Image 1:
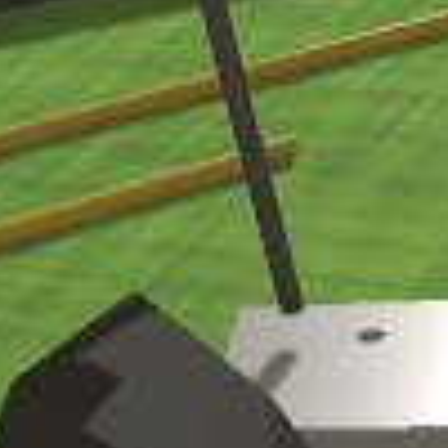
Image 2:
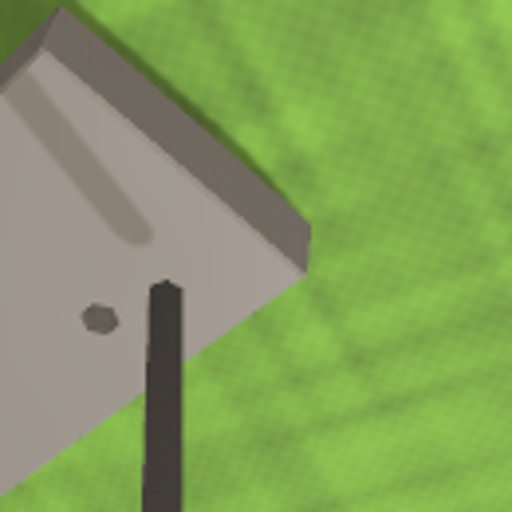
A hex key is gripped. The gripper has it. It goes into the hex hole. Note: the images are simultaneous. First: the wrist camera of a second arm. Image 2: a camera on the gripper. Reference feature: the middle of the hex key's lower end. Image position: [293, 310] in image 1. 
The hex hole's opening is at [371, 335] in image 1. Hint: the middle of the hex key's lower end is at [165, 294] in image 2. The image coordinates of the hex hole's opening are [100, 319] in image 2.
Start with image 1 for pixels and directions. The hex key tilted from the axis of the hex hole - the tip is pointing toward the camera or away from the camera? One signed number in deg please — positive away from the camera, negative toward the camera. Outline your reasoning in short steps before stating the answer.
If it were straight, the hex key would be seen about 63° from end-on
It's seen about 67° from end-on
Its tail end leans 67 - 63 = 4° away from the camera, so its tip points toward the camera
Answer: -4

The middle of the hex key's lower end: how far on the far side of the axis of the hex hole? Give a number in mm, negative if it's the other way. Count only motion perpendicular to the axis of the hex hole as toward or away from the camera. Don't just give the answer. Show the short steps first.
Image 1: tip at [293, 310], hex hole at [371, 335]
Image 2: tip at [165, 294], hex hole at [100, 319]
Let g be the gap along the axis, d the offset away from image 1's camera, and s the offset to the right in image 1
s ≈ -9.7 mm
In image 1 it looks 4.2 mm out along the axis: 0.88 g + 0.47 d + 0.01 s = 4.2
In image 2 it looks 5.2 mm across the axis (right is positive): 0.95 d - 0.33 s = 5.2
Solving: g = 3.8 mm, d = 2.1 mm
Answer: 2.1

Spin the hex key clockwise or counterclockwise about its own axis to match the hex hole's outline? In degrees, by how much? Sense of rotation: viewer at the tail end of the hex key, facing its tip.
Hard to tell from this view: probably between 2° counterclockwise and 35° counterclockwise. I'd look again from closer, or from another side.

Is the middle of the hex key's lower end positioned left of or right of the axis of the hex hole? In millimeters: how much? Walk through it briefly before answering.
Tip at [293, 310], hex hole at [371, 335]
Gap along the axis ≈ 3.8 mm
Pushed straight in, it lands at [295, 336]
Its miss has a component of 74.8 px left
Scale that way ≈ 7.72 px/mm
Offset = 74.8 / 7.72 = 9.7 mm
Answer: 9.7 mm left

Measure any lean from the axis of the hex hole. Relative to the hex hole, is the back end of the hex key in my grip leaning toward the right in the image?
No
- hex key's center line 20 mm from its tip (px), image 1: [256, 169]
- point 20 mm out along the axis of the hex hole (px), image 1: [358, 195]
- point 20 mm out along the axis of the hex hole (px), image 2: [60, 462]
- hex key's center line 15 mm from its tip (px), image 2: [163, 394]
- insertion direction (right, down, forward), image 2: [0.10, -0.69, 0.71]
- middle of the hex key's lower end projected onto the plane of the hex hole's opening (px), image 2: [171, 270]

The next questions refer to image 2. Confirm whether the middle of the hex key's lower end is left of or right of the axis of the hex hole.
right

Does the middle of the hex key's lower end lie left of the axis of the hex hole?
no

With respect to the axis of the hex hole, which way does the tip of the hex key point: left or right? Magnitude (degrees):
7° left

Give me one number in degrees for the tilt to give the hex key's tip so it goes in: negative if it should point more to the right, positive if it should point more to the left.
-7°

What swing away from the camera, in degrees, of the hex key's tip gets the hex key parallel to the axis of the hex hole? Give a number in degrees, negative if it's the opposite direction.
-6
